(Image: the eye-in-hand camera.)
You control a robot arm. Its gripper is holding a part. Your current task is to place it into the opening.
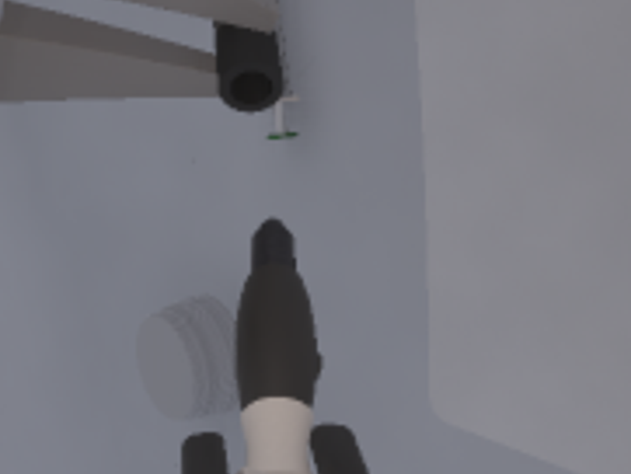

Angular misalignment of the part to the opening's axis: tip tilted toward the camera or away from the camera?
away
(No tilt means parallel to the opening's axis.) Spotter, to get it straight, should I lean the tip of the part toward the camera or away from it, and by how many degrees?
Toward the camera, 5°
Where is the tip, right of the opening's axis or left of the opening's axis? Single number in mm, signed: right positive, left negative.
1
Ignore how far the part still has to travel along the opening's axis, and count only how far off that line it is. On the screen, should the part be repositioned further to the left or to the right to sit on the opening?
It should be repositioned further to the left.
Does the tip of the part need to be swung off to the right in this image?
No.
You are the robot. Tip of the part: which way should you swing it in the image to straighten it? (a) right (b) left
b
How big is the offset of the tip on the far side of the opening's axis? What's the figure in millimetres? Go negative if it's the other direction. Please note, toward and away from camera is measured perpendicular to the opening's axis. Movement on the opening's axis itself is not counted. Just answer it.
4
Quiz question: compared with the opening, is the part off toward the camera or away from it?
Away from it
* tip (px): (272, 225)
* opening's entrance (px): (251, 88)
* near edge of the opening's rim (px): (249, 71)
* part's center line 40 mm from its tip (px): (277, 428)
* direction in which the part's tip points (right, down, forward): [0.06, -0.81, 0.58]
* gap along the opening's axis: 30 mm
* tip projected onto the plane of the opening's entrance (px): (259, 102)
